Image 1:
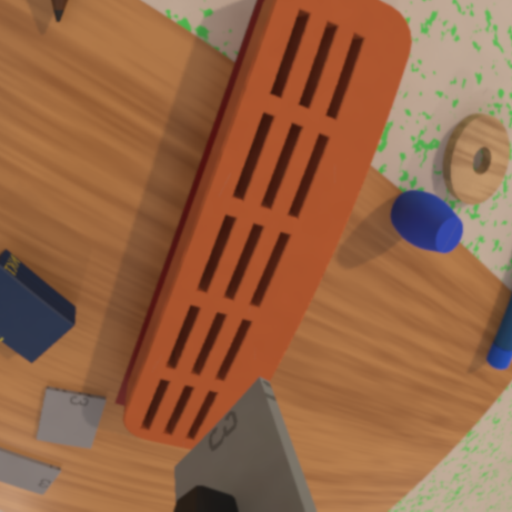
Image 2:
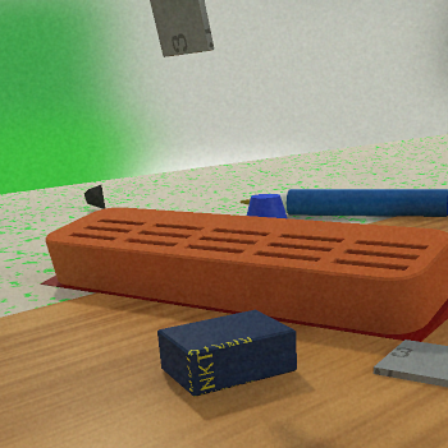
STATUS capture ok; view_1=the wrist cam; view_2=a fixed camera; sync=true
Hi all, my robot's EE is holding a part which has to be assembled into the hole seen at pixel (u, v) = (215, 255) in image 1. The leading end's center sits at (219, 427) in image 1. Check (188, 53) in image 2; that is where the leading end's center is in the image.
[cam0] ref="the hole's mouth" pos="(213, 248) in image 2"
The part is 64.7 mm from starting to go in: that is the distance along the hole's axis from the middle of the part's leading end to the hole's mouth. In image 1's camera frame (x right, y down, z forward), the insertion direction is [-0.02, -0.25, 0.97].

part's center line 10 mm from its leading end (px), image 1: (226, 468)
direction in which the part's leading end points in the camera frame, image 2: [0.18, 0.85, 0.49]
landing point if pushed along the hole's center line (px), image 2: (222, 253)
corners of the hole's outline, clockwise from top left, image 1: (225, 214), (236, 218), (206, 293), (196, 290)
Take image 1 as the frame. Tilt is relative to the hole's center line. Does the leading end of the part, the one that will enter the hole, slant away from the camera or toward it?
away
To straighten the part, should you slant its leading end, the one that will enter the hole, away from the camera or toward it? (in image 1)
toward
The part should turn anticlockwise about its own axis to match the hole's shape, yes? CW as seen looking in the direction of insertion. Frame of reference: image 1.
yes
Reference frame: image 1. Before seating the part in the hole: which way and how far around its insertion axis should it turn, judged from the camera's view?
counterclockwise 16°
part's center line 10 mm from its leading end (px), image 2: (179, 17)
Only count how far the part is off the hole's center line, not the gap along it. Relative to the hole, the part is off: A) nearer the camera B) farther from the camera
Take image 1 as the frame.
B
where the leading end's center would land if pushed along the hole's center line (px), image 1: (199, 270)
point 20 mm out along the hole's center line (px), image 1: (222, 286)
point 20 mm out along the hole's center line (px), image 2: (204, 194)
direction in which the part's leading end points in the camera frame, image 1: [-0.04, -0.19, 0.98]
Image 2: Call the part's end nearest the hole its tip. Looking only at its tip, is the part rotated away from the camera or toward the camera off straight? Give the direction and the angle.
Toward the camera, 2°
